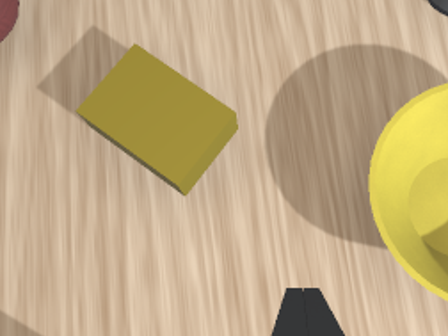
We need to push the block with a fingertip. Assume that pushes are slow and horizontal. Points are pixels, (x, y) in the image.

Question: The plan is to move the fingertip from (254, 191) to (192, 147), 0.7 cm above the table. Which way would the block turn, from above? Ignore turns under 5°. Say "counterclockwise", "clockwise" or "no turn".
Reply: no turn
